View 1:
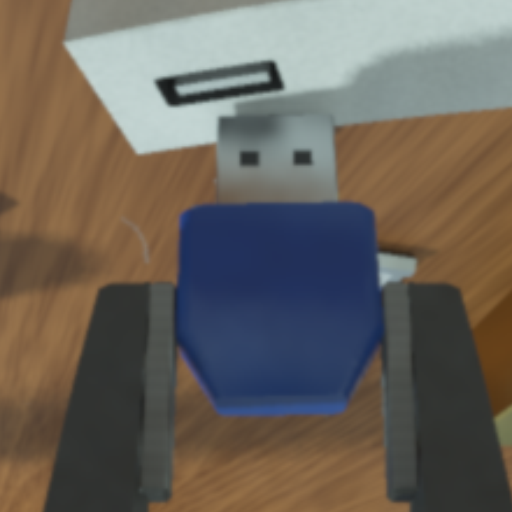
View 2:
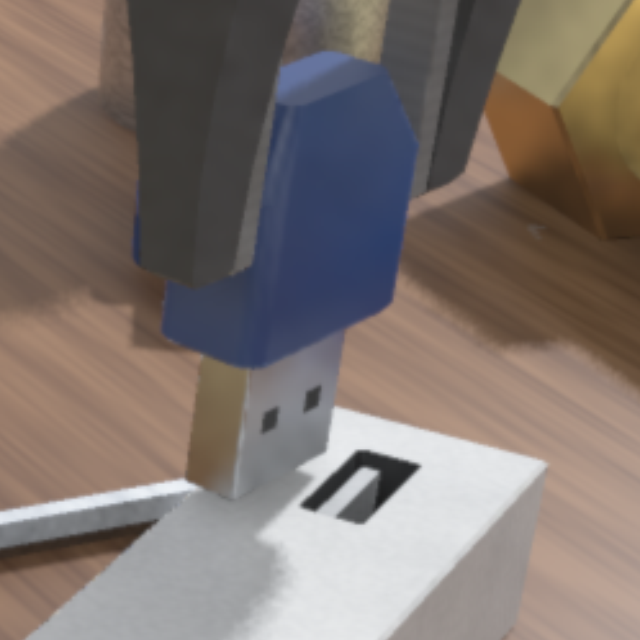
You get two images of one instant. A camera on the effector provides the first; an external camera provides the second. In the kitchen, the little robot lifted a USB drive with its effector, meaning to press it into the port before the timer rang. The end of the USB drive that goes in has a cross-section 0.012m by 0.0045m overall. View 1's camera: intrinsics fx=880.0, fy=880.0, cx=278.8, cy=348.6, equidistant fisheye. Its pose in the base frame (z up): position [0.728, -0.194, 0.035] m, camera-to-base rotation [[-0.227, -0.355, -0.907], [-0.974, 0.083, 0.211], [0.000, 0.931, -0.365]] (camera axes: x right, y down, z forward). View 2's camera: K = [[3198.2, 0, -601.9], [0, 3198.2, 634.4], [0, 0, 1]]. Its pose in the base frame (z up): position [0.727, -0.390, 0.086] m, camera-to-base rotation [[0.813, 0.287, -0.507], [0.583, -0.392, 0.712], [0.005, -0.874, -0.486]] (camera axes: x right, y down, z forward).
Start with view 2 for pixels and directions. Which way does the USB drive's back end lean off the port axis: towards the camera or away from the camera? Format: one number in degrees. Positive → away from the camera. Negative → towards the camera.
-1.1
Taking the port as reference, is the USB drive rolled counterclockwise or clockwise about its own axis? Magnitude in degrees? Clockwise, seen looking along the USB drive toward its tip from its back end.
13.1° clockwise
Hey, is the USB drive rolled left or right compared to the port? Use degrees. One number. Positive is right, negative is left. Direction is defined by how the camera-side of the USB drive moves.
-13.1
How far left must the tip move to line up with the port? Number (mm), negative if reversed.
-7.7
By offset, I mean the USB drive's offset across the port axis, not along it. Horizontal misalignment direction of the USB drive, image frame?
left
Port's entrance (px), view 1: [219, 84]
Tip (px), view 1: [275, 125]
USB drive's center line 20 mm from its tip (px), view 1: [278, 297]
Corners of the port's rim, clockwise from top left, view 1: [152, 79], [274, 58], [286, 90], [168, 108]
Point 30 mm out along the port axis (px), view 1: [208, 364]
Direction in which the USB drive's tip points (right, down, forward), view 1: [-0.02, -0.93, 0.37]
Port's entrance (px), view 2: [361, 485]
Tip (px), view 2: [255, 468]
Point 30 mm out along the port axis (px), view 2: [425, 104]
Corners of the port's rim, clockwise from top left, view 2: [296, 507], [359, 447], [424, 464], [363, 525]
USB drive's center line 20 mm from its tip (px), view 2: [291, 220]
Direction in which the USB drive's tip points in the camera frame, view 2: [0.01, 0.87, 0.50]
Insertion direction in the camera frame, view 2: [-0.01, 0.87, 0.49]
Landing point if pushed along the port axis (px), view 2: [253, 481]
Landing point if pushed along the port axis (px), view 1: [275, 117]
